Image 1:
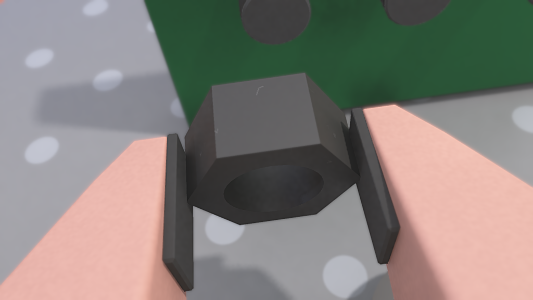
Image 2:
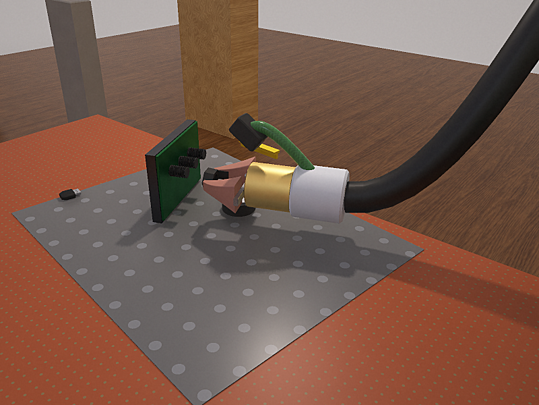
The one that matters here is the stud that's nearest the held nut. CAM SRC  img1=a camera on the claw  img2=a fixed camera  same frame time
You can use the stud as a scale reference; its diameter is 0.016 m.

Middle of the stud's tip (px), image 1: [276, 17]
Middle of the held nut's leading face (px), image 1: [264, 124]
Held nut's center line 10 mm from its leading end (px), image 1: [271, 171]
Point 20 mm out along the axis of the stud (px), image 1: [289, 80]
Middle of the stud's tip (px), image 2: [187, 172]
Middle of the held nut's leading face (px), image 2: [205, 178]
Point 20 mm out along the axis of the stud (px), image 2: [201, 174]
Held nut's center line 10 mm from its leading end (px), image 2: [212, 179]
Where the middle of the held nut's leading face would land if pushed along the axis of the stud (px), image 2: [185, 175]
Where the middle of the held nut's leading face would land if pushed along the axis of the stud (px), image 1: [251, 27]
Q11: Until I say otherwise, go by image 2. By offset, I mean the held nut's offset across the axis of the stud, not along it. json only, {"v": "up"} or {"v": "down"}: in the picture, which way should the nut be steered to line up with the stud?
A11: {"v": "up"}
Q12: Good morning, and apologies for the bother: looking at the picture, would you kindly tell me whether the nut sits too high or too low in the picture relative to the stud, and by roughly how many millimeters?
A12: Too low, by 4.2 mm
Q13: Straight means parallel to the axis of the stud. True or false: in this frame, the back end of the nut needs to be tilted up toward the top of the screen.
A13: True
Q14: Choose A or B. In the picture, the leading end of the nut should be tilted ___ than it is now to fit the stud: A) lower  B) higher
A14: A
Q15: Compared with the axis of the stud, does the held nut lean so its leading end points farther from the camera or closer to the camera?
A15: Closer
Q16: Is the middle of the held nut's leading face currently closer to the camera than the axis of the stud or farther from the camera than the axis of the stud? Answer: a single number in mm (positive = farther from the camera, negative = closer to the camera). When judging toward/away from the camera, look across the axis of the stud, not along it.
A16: -4.4
